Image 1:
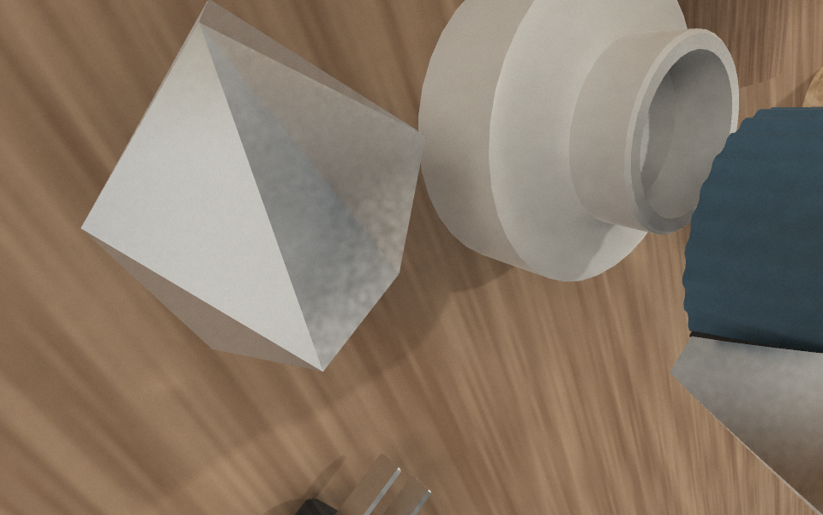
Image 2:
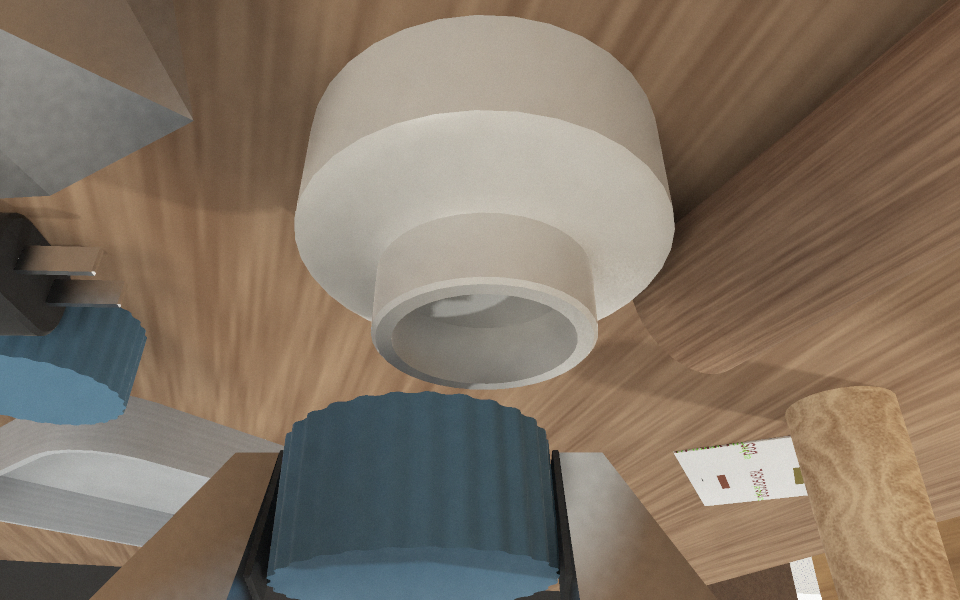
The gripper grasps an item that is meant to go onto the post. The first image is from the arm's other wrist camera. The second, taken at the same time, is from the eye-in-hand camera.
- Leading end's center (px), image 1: [751, 237]
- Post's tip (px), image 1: [689, 137]
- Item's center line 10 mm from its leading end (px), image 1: [816, 247]
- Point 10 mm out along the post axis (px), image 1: [745, 142]
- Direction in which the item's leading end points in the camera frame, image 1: [-0.59, -0.21, 0.78]
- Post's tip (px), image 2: [484, 344]
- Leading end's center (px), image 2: [418, 449]
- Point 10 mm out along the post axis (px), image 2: [484, 400]
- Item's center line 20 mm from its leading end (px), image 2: [416, 575]
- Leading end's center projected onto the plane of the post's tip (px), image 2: [422, 374]
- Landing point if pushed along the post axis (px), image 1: [675, 221]
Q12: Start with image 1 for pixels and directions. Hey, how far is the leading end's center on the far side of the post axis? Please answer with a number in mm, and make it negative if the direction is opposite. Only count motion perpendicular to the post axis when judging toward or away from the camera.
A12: 3
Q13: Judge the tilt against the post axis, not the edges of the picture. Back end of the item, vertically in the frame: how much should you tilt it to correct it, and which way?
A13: 3°, down
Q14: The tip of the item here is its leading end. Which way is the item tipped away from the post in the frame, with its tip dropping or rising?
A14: dropping
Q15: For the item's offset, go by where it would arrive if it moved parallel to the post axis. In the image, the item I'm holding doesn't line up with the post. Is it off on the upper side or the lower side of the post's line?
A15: lower
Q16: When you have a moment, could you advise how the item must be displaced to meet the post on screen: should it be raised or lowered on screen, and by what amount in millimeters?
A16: Raised, 16 mm
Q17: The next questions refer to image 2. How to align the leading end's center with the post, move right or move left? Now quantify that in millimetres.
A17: Right, 10 mm
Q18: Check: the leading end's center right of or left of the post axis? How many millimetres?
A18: Left, 10 mm
